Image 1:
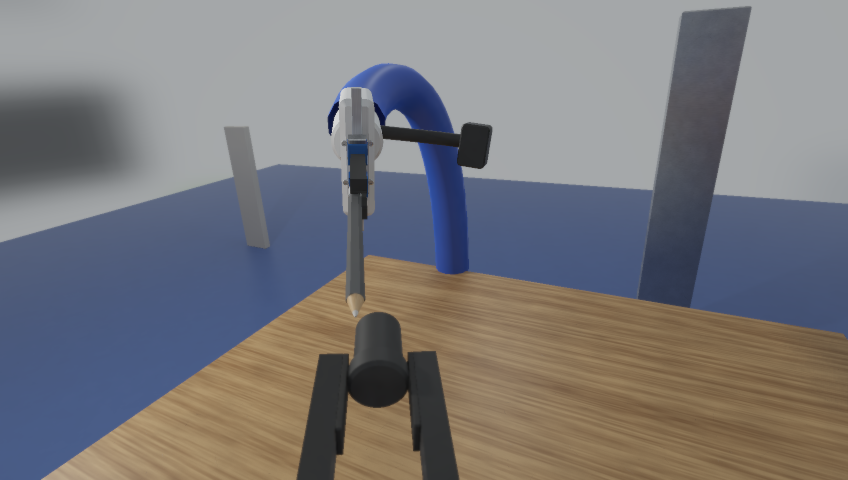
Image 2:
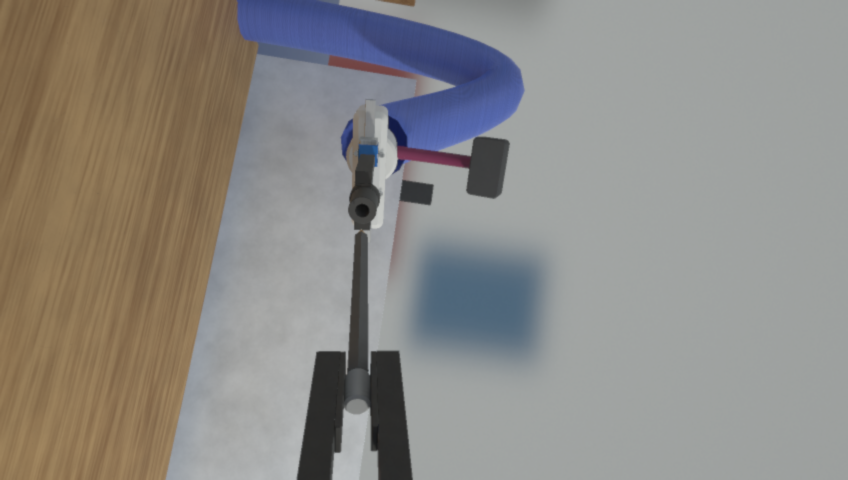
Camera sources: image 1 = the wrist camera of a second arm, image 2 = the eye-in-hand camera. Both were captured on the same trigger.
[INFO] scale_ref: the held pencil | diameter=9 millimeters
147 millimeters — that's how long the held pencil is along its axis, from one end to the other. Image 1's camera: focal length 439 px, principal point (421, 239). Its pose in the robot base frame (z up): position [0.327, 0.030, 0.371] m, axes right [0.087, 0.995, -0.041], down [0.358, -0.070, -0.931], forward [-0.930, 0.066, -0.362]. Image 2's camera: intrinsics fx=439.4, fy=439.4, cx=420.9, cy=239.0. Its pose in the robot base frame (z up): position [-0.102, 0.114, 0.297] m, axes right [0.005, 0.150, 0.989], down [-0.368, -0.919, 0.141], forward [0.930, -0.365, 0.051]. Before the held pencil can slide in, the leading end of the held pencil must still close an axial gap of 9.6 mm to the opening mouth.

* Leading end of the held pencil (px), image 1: (355, 316)
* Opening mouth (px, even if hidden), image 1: (378, 330)
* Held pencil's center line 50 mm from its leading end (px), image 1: (355, 258)
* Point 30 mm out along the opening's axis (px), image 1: (378, 291)
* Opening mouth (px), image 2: (362, 210)
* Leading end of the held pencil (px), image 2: (361, 229)
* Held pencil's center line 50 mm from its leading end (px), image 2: (360, 267)
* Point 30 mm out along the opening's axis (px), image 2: (359, 226)
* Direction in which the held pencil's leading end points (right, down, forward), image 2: [-0.11, -0.42, 0.90]
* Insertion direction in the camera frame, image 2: [-0.06, -0.38, 0.92]
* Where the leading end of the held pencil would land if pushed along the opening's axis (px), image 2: (362, 224)
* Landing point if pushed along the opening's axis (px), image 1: (354, 330)
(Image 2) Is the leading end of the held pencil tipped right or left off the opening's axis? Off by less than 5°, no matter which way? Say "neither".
neither
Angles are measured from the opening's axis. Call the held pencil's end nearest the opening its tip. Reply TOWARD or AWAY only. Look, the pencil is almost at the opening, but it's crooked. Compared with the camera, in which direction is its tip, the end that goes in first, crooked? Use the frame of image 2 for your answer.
TOWARD
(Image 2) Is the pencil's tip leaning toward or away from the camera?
It's leaning toward the camera.
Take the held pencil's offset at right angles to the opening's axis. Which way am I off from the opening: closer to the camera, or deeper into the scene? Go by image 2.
Deeper into the scene.
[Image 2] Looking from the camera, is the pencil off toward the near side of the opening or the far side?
Far side
